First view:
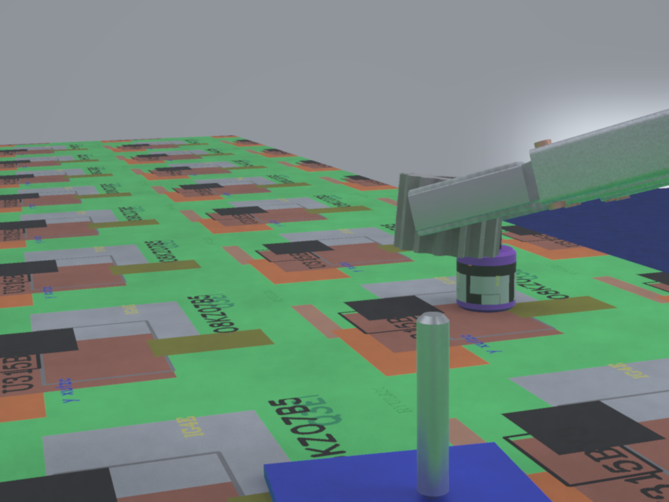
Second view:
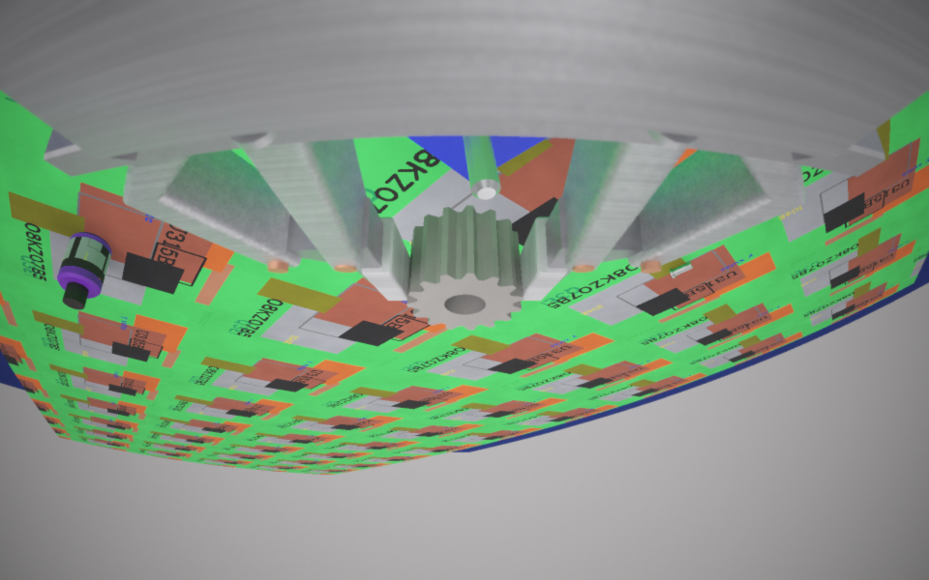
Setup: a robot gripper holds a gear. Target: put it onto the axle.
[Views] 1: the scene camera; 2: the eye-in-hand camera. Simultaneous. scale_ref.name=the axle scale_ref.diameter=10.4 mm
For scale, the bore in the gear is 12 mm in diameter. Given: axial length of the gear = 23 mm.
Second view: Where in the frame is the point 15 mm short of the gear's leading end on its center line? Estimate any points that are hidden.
x=464, y=280
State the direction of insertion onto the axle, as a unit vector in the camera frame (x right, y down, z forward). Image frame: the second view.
[-0.10, -0.88, 0.46]
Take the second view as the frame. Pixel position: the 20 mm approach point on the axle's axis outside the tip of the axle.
x=494, y=241
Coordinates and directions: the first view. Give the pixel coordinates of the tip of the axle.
x=433, y=314
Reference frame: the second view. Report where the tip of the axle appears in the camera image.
x=486, y=193
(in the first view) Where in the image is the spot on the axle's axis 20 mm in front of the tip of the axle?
x=433, y=251
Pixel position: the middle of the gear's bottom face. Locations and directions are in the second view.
x=464, y=240
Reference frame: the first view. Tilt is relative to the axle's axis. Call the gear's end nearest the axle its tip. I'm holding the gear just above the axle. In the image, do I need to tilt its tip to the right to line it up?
Yes
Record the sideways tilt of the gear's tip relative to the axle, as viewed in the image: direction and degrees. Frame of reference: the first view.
Left, 5.1°
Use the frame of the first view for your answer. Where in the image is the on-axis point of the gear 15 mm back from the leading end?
x=450, y=203
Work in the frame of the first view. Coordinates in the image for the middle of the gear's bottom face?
x=445, y=250
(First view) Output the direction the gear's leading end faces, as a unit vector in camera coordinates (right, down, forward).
[-0.08, 0.99, 0.12]
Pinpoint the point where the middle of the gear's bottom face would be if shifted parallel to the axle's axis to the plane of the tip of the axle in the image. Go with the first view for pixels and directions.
x=445, y=307
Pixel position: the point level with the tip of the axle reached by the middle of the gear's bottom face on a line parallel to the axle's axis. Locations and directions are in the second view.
x=459, y=194
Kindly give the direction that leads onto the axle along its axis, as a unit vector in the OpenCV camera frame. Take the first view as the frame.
[0.02, 0.98, 0.19]
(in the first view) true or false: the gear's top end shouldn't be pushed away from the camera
true
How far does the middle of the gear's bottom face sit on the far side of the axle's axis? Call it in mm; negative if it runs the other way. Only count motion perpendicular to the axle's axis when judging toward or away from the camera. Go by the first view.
8.5
